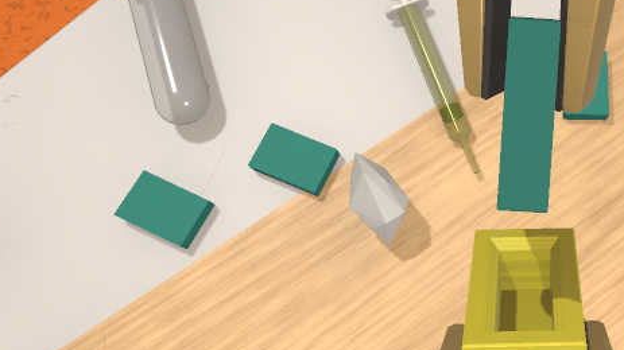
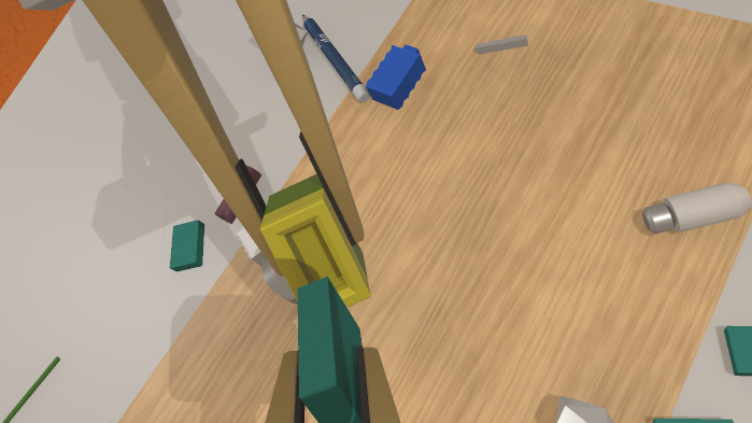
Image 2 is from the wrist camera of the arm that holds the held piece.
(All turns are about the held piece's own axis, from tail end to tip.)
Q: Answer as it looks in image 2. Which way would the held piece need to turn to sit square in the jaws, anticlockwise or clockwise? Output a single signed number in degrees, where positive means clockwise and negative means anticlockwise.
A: 23
